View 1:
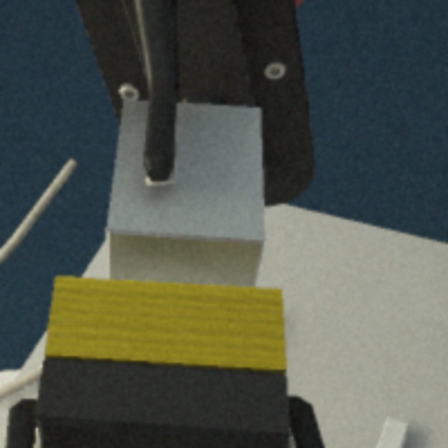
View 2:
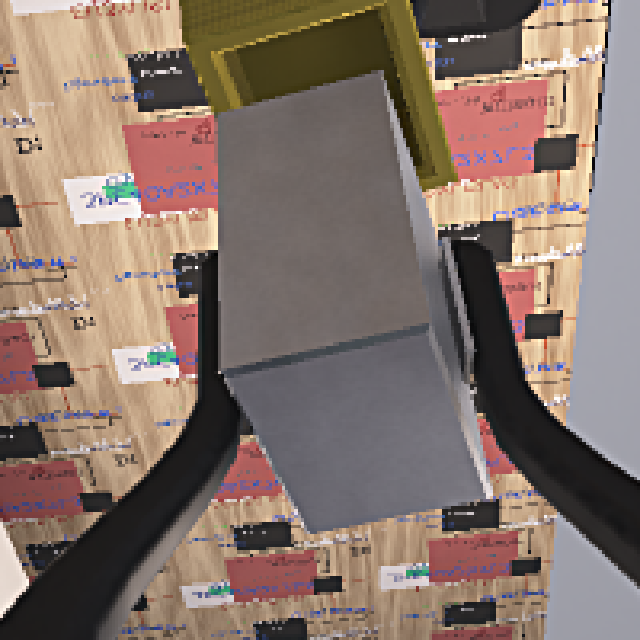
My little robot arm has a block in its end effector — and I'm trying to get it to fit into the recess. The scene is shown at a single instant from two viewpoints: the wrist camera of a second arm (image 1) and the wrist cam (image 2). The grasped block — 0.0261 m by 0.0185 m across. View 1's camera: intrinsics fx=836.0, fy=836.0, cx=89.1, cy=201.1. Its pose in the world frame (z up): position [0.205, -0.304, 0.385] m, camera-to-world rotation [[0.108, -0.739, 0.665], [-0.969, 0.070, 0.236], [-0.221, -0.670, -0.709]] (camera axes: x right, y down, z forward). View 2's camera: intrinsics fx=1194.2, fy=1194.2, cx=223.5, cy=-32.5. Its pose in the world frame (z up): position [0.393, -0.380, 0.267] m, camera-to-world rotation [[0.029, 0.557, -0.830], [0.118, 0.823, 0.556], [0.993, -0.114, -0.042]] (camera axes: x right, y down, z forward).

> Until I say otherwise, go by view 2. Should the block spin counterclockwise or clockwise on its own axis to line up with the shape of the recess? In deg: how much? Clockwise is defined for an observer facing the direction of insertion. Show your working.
Across its leading end, its midline runs from (257, 191) to (405, 154)
Matched to the recess, that would run from (256, 190) to (405, 155)
So it's rolled about 1° counterclockwise
So: 1° clockwise
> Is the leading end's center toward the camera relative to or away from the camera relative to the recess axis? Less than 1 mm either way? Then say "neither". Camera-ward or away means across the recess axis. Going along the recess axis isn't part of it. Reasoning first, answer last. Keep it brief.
View 2: leading end at (330, 173), recess at (328, 117)
View 1: leading end at (181, 271), recess at (165, 326)
Let g be the gap along the axis, d the offset away from view 2's camera, and s the offset to the right in view 2
s ≈ -1.2 mm
In view 2 it looks 6.1 mm out along the axis: 0.66 g + 0.75 d = 6.1
In view 1 it looks 9.5 mm out along the axis: 0.86 g - 0.05 d + 0.51 s = 9.5
Solving: g = 11.6 mm, d = -2.1 mm
So: toward
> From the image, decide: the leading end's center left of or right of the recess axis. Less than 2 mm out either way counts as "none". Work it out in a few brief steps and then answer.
Leading end at (330, 173), recess at (328, 117)
Gap along the axis ≈ 11.7 mm
Pushed straight in, it lands at (316, 106)
Its miss has a component of 10.1 px left
Scale that way ≈ 8.21 px/mm
Offset = 10.1 / 8.21 = 1.2 mm
So: none
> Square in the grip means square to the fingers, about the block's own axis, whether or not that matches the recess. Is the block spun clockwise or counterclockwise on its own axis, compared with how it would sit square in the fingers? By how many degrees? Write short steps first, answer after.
Across its leading end, its midline runs from (257, 191) to (405, 154)
Square in the fingers, that would run from (253, 176) to (407, 169)
So it's rolled about 16° counterclockwise
So: 16° counterclockwise
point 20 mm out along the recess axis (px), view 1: (170, 229)
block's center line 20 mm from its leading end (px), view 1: (185, 188)
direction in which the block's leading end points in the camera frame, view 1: [-0.11, 0.73, -0.68]
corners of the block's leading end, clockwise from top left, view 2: (222, 113), (377, 71), (430, 228), (289, 263)
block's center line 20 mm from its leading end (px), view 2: (347, 314)
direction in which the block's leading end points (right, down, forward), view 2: [-0.01, -0.56, 0.83]
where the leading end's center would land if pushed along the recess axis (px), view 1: (179, 330)
